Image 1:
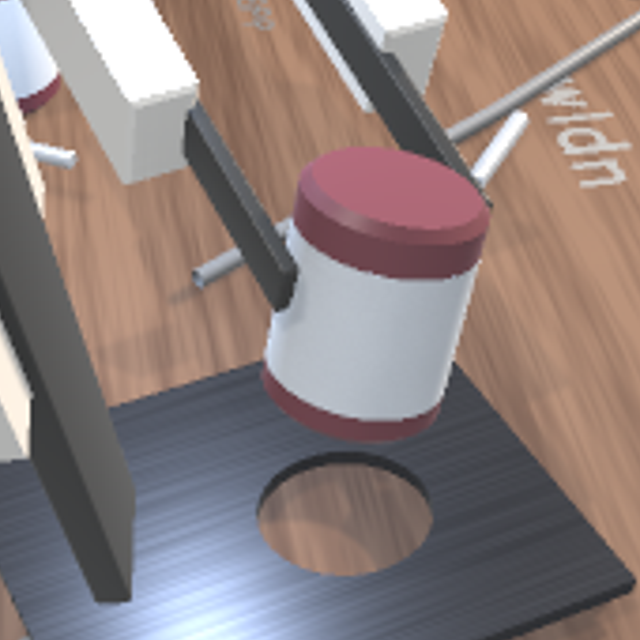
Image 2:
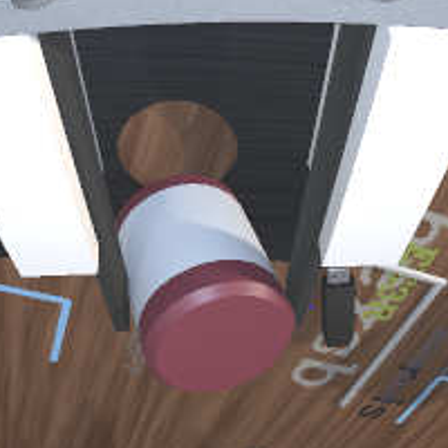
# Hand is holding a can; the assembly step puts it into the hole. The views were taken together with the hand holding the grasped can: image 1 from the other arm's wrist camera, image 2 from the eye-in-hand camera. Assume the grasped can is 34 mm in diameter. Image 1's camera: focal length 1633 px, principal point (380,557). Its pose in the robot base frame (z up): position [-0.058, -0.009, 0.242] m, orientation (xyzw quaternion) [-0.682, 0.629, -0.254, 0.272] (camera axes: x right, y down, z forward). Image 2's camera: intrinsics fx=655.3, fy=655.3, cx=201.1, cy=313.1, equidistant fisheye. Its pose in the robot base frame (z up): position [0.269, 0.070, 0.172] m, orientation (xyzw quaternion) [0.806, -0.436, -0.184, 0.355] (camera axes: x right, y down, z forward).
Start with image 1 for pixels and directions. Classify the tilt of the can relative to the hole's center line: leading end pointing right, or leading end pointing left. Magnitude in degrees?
12° left
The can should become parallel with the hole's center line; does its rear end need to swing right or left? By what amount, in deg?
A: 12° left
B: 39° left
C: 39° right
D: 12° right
A
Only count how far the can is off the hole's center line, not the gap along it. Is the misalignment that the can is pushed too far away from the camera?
No
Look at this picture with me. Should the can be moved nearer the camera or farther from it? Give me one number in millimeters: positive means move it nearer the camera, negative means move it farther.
-1.4 mm
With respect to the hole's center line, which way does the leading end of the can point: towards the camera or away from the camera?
towards
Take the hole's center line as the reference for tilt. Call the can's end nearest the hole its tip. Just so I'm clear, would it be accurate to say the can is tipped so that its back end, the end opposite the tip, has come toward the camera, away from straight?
No
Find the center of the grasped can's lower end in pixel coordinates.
(349,397)
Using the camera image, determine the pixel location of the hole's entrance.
(345,510)
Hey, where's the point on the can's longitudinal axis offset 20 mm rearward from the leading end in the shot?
(370,306)
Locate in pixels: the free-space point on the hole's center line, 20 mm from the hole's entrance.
(343,437)
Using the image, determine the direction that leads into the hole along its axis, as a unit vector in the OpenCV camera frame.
[0.00, 0.69, 0.72]
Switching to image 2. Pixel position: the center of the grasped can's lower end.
(176,225)
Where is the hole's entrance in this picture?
(177,153)
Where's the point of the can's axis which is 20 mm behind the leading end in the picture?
(195,274)
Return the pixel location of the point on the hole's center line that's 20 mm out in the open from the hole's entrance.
(176,193)
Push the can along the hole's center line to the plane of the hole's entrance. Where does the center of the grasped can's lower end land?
(178,158)
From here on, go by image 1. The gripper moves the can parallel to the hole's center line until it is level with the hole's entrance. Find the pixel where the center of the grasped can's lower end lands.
(350,515)
